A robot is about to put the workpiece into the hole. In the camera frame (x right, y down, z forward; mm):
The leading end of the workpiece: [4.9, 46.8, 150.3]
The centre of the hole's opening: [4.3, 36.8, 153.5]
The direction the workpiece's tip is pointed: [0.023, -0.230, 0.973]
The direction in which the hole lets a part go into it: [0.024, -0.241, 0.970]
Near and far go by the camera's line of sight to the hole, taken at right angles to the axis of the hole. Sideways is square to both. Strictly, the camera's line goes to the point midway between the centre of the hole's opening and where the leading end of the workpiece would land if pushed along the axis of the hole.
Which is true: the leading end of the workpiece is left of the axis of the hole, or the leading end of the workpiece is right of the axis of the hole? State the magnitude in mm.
0.5 mm right

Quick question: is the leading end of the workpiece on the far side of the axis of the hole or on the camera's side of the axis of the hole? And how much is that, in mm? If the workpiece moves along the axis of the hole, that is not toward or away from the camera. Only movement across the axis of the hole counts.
8.9 mm to the far side

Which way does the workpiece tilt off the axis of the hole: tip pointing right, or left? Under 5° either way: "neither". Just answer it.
neither

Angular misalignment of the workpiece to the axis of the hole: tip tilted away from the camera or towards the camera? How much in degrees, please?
1° away
